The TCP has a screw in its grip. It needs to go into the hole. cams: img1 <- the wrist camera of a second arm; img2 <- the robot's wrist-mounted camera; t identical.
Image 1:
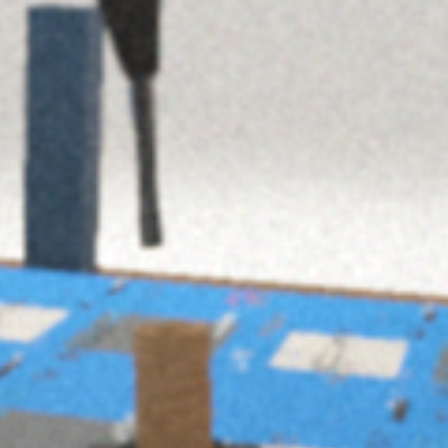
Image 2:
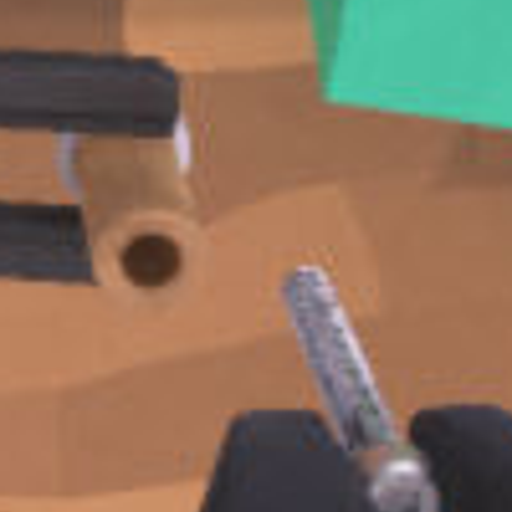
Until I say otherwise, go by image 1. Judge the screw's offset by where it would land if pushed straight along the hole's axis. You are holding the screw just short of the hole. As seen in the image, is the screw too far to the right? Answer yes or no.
No
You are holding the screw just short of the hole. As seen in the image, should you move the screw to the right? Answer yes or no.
Yes
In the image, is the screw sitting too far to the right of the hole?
No
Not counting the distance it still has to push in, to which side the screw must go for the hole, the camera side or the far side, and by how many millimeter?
To the camera side, 11.4 mm.
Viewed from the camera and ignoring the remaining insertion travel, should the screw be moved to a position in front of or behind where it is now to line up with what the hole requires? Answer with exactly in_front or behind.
in_front
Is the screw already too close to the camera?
No
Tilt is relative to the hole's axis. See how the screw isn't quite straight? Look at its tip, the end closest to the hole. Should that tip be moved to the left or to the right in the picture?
Left
